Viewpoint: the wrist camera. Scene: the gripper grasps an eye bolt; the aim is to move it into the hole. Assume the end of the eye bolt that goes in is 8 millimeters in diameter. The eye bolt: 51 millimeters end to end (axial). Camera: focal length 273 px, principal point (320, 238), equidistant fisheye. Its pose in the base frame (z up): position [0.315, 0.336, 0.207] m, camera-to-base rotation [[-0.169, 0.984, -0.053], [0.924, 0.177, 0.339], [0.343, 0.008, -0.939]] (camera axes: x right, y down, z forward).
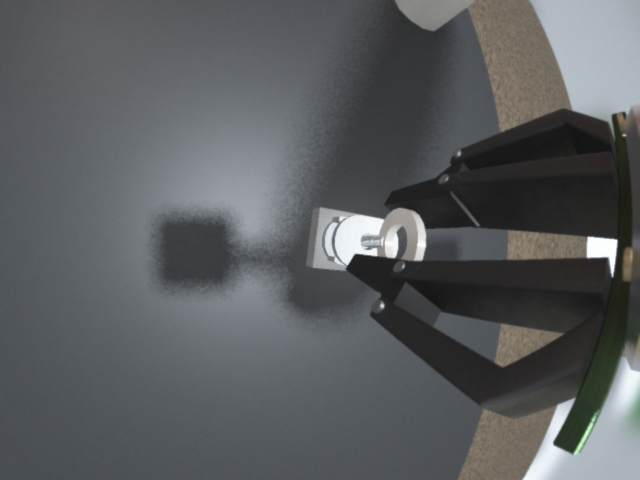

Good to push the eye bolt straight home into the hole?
No. Shift the eye bolt 1.0 mm down in the image and 2.3 mm farther from the camera. Then guide it straight in.

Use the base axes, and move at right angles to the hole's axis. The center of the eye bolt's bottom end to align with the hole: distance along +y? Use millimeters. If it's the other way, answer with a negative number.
2.4

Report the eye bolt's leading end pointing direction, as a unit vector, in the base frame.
[-0.04, 0.02, -1.00]

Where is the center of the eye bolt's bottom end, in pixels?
(365, 240)

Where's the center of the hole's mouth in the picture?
(368, 241)

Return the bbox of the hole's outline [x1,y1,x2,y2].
[361, 234, 374, 249]

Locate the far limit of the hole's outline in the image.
(374, 242)

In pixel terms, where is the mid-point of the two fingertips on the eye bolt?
(385, 240)

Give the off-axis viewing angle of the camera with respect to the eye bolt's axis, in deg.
28°

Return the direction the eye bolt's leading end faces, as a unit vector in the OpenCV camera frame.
[-0.32, -0.04, 0.95]

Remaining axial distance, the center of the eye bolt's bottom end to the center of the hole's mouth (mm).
1.0 mm

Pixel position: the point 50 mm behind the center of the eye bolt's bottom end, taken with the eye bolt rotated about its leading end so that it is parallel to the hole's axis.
(422, 241)

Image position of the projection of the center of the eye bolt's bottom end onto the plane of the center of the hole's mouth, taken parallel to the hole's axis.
(365, 240)
